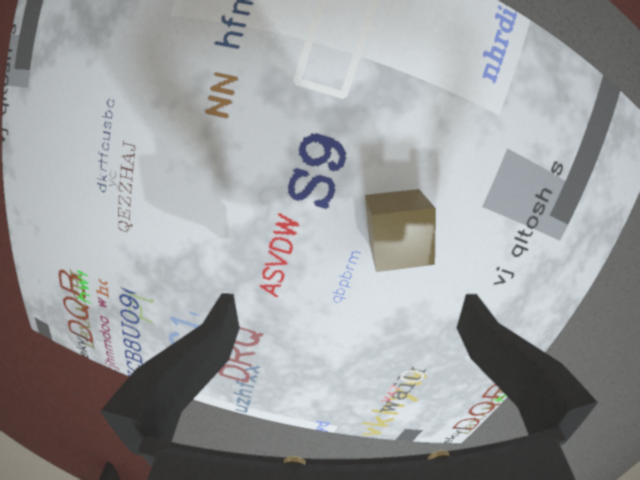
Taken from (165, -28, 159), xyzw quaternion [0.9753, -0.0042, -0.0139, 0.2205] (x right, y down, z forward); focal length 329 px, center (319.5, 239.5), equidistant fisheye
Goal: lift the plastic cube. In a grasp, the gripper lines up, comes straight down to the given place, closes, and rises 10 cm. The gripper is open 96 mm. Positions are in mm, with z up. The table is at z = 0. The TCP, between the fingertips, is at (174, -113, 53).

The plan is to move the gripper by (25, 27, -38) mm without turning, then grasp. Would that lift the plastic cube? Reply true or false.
true

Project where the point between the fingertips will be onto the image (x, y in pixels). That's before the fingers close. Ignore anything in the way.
(400, 219)

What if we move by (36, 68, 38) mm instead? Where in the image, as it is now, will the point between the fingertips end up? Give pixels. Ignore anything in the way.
(517, 179)

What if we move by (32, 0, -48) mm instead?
(405, 258)

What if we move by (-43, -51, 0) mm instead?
(262, 388)

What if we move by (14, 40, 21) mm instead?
(405, 250)

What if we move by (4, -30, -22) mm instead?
(354, 334)

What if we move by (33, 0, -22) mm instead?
(418, 284)

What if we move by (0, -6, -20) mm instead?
(348, 297)
